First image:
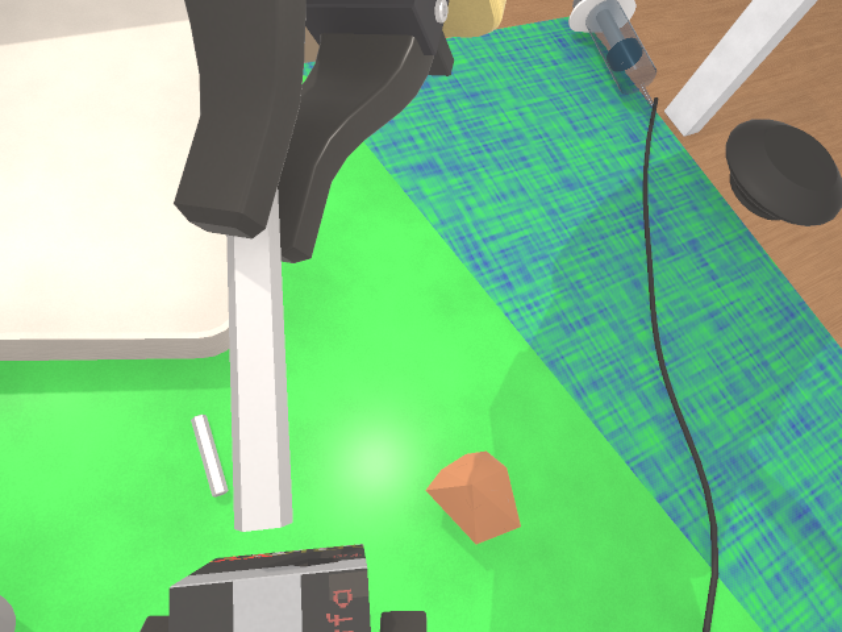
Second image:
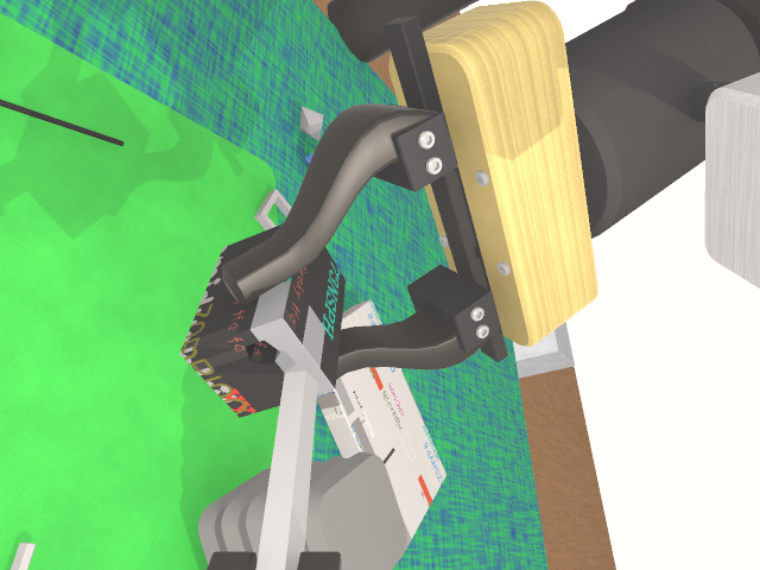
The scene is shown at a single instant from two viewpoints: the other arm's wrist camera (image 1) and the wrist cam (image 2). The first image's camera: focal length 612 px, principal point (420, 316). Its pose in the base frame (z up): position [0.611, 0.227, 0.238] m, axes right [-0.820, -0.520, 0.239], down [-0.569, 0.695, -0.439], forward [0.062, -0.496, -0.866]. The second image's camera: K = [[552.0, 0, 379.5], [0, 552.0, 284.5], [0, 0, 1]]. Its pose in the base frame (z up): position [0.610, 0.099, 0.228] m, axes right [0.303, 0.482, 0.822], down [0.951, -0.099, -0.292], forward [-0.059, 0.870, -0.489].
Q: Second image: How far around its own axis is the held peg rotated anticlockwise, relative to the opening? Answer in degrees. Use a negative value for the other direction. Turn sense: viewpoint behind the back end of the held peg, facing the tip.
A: -14

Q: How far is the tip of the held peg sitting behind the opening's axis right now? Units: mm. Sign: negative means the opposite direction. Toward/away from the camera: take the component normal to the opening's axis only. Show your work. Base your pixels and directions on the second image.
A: The second image: tip at (299, 382), opening at (262, 353)
The first image: tip at (263, 526), opening at (315, 561)
Let g be the gap along the axis, d the offset away from the second image's camera, and s the offset to the right in the second image
s ≈ 11.3 mm
In the second image it looks 5.4 mm out along the axis: 0.73 g + 0.69 d - 0.03 s = 5.4
In the first image it looks 6.2 mm out along the axis: 0.99 g + 0.08 d - 0.09 s = 6.2
Solving: g = 7.2 mm, d = 0.7 mm
So: 0.7
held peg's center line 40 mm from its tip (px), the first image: (254, 290)
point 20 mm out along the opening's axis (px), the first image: (310, 445)
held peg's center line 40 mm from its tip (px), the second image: (282, 524)
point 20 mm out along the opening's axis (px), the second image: (248, 411)
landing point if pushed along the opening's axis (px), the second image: (302, 362)
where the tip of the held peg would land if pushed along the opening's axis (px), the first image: (264, 573)
